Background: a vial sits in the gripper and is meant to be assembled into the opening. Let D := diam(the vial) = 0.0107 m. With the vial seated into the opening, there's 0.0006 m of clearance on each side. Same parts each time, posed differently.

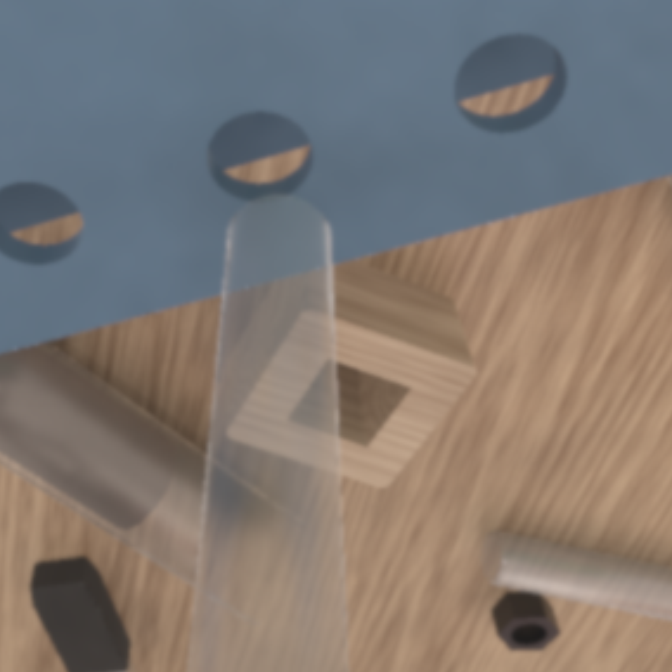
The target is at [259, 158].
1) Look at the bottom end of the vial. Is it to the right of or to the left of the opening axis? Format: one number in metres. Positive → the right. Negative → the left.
0.002

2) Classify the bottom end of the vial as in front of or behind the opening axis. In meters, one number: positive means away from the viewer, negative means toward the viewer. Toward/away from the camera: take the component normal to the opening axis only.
0.004

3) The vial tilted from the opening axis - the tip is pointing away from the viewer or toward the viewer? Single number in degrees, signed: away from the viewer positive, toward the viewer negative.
-7
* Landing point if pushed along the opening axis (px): [276, 185]
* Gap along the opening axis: 0.008 m

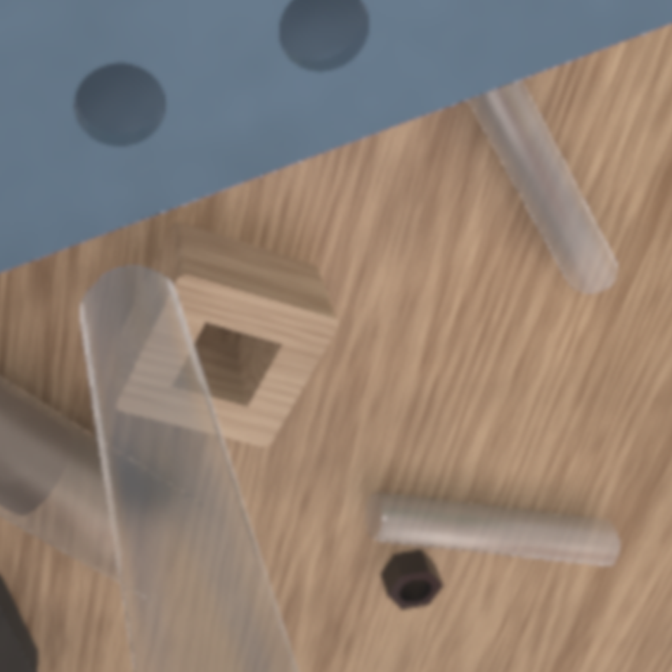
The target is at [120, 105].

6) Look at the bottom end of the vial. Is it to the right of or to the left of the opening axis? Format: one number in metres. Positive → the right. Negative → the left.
0.000

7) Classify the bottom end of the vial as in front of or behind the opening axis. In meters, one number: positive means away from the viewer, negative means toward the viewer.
0.012

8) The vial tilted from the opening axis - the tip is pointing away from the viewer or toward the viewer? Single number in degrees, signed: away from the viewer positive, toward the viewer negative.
0
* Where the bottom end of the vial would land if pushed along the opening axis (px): [124, 187]
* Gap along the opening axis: 0.026 m

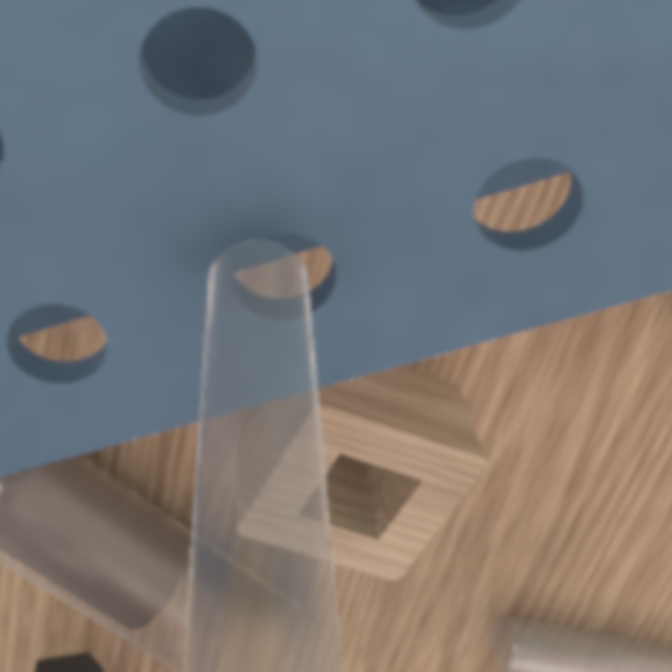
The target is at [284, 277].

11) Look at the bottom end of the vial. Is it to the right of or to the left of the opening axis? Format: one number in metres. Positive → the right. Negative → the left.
-0.003

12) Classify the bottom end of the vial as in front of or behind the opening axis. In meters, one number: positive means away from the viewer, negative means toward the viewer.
-0.003

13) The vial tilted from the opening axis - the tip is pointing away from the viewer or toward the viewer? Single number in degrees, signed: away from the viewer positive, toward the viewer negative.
-2
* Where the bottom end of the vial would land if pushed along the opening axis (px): [256, 259]
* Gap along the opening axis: 0.003 m

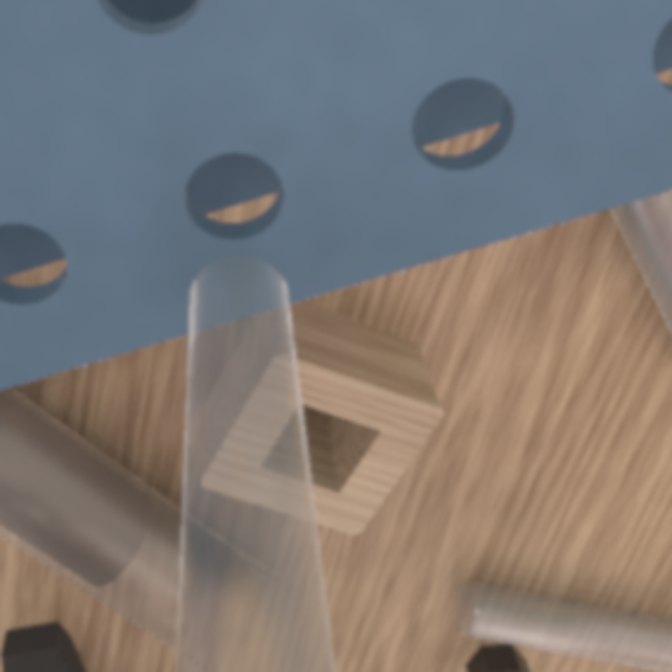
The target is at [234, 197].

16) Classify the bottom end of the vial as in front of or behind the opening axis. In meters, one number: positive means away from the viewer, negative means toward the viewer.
0.005

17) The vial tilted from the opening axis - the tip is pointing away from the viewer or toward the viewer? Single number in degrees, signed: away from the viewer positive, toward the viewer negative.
-1
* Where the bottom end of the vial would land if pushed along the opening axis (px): [235, 235]
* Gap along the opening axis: 0.012 m

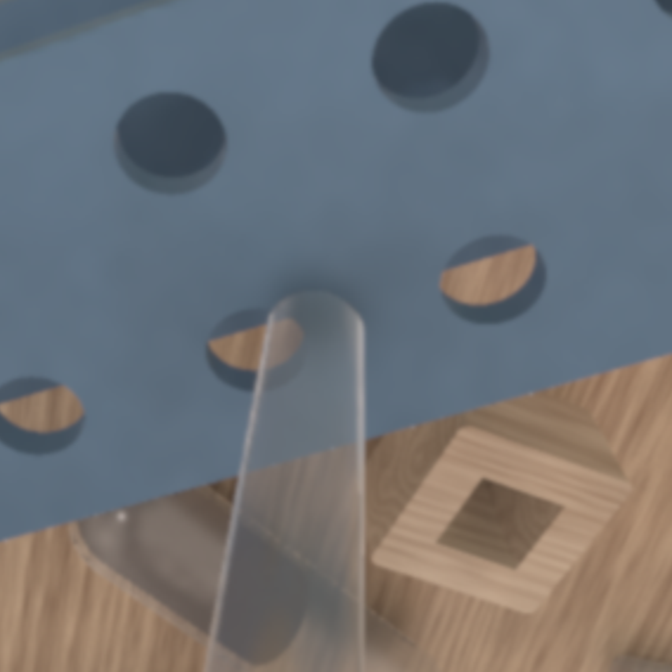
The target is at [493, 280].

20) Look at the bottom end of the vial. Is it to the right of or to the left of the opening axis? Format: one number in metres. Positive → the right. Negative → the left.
-0.020

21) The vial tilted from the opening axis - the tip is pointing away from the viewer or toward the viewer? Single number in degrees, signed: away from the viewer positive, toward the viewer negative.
6
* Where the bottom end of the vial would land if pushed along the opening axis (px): [313, 315]
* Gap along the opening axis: 0.002 m

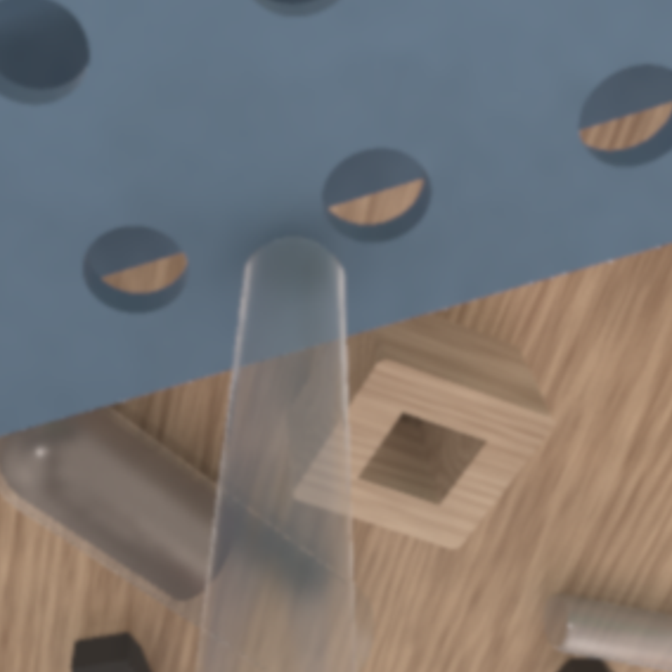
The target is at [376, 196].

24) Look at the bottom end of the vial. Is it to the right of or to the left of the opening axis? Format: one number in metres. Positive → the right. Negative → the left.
-0.011

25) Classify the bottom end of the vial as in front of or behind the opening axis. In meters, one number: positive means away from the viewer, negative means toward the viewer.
0.006

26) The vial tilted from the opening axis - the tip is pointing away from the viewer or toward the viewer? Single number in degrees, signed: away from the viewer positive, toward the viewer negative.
-2
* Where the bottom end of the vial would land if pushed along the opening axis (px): [292, 257]
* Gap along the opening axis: 0.003 m

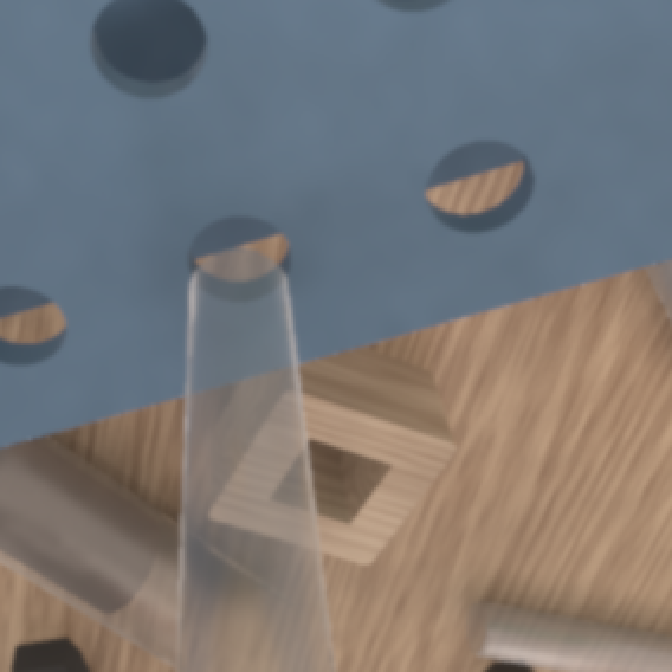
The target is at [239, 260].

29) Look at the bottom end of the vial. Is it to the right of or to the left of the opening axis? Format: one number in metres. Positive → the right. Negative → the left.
0.000

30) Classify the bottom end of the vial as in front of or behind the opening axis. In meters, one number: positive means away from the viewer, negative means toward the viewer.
0.000

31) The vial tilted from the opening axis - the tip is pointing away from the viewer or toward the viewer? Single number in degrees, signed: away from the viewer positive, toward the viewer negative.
0
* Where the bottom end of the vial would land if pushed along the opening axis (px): [237, 259]
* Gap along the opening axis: 0.005 m

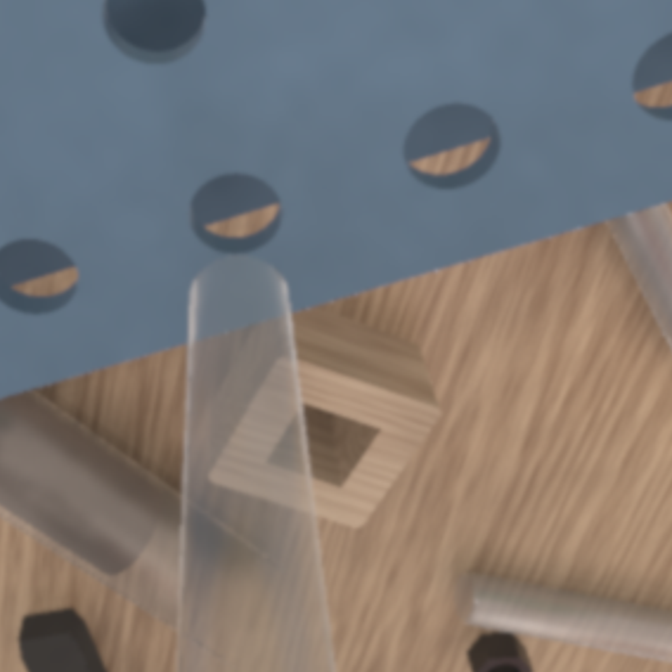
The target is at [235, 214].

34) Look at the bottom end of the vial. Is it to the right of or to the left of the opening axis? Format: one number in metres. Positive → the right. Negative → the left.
0.000

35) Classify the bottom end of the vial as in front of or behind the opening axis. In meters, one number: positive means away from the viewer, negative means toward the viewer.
0.000

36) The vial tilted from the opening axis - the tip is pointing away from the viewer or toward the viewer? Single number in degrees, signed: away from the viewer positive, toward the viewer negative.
0
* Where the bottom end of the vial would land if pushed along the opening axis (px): [235, 214]
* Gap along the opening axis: 0.016 m
